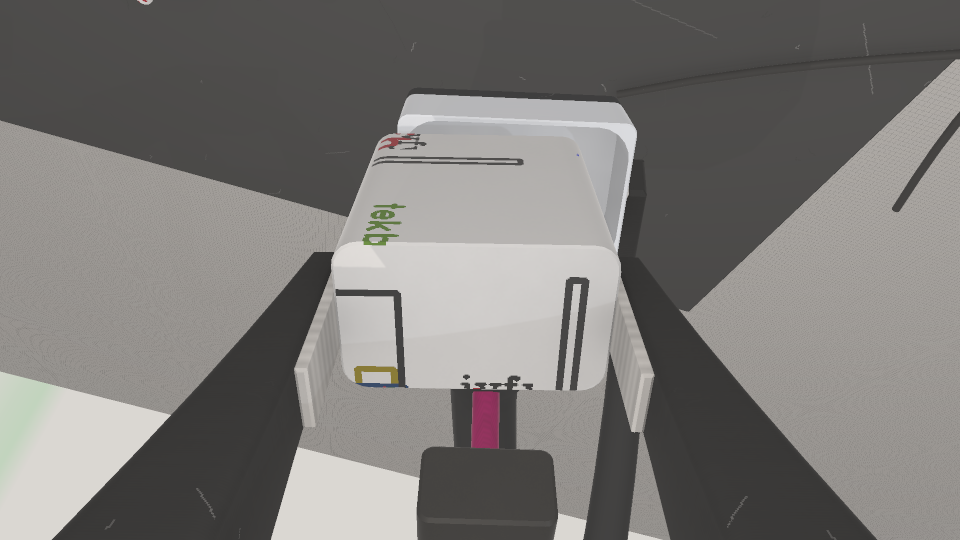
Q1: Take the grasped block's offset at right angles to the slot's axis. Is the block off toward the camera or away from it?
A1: toward

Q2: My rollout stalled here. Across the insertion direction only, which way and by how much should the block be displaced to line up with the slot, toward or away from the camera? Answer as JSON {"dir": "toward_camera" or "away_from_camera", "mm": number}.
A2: {"dir": "away_from_camera", "mm": 3.7}

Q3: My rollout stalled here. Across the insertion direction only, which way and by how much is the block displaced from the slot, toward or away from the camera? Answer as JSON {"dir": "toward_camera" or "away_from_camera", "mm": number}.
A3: {"dir": "toward_camera", "mm": 3.7}

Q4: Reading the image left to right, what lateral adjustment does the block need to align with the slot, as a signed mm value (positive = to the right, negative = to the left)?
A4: +9.7 mm

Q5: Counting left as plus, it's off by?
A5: 9.7 mm
